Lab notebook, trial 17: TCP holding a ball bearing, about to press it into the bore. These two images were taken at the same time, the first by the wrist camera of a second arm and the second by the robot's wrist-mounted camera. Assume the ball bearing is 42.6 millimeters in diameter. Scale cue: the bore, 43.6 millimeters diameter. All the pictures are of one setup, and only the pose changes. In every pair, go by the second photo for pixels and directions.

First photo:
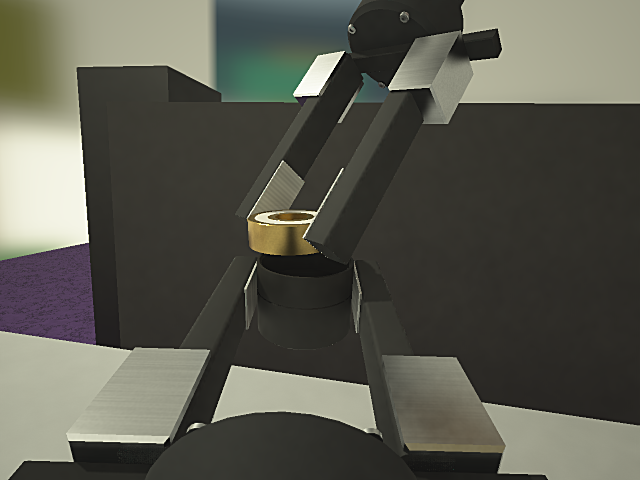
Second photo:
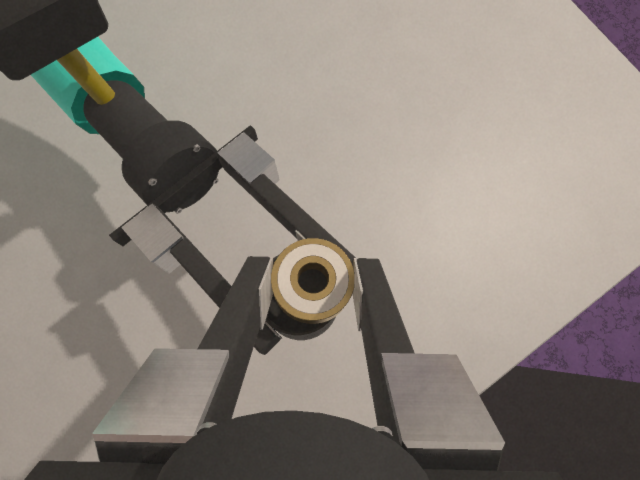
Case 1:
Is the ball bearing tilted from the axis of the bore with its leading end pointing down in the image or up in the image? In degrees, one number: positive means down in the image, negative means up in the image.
0
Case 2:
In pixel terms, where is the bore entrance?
[298, 290]
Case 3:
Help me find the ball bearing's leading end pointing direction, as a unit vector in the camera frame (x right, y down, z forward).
[-0.05, 0.34, 0.94]

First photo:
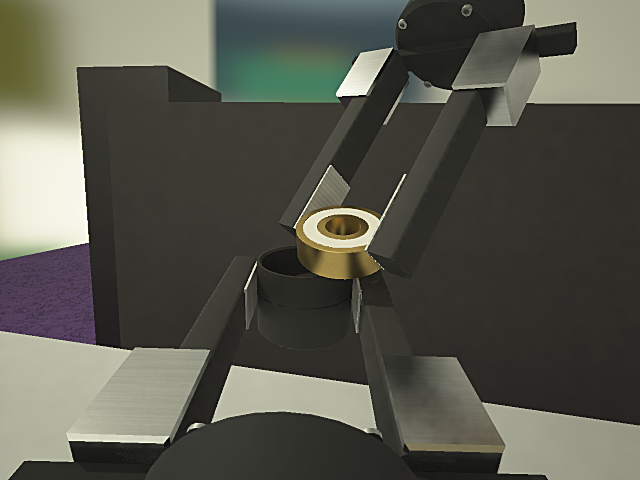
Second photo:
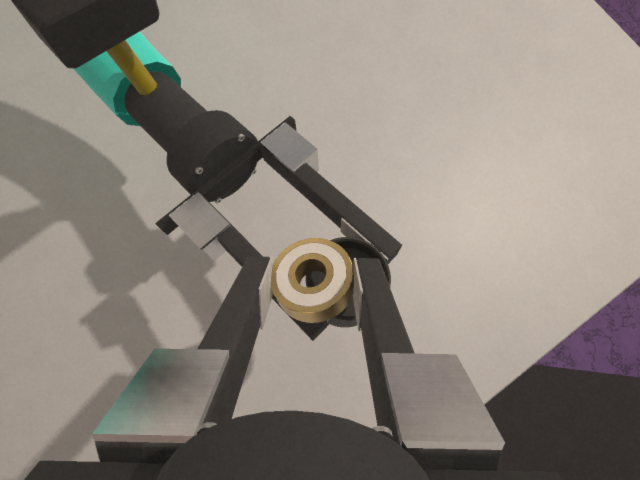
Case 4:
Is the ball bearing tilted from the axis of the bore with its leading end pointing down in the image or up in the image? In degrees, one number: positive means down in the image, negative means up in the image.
13
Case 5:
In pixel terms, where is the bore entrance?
[348, 276]
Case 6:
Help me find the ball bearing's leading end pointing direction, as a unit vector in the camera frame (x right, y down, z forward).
[0.15, 0.54, 0.83]

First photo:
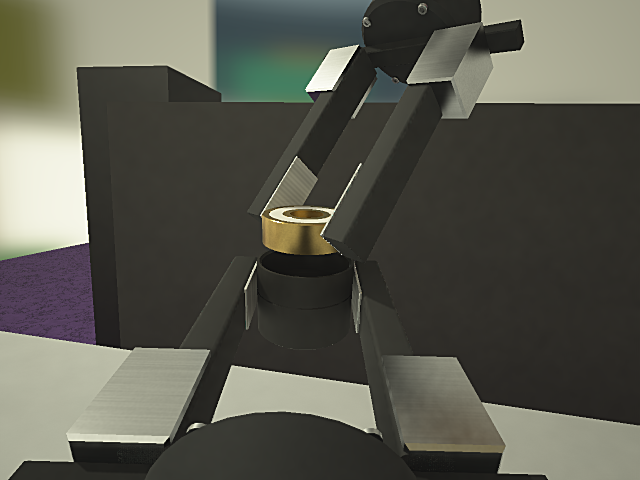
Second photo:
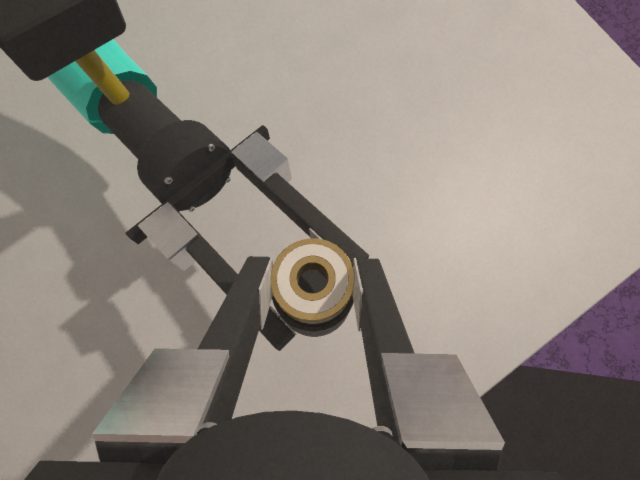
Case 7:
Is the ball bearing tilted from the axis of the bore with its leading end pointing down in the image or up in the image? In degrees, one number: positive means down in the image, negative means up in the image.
0
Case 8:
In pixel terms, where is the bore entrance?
[313, 287]
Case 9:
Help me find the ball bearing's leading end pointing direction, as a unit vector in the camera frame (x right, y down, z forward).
[0.00, 0.34, 0.94]

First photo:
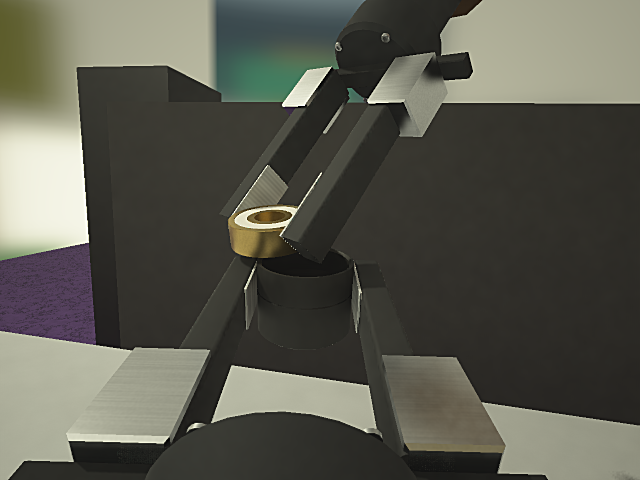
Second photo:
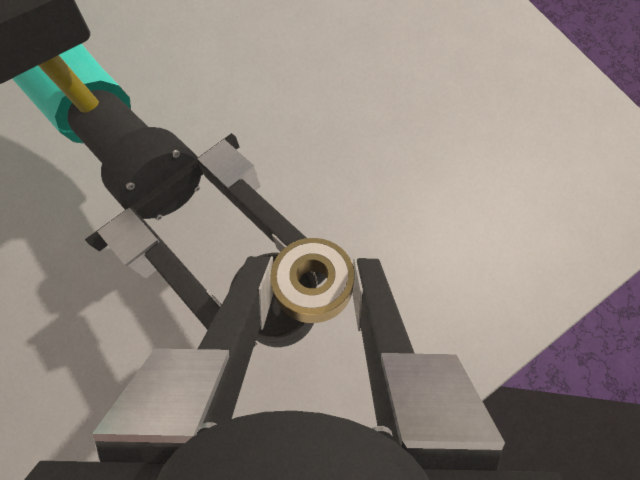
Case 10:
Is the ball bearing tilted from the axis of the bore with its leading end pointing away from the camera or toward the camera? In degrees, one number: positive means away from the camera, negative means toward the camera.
-7
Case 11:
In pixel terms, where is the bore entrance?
[272, 293]
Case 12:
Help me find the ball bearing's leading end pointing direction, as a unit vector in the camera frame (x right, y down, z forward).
[0.02, 0.50, 0.86]
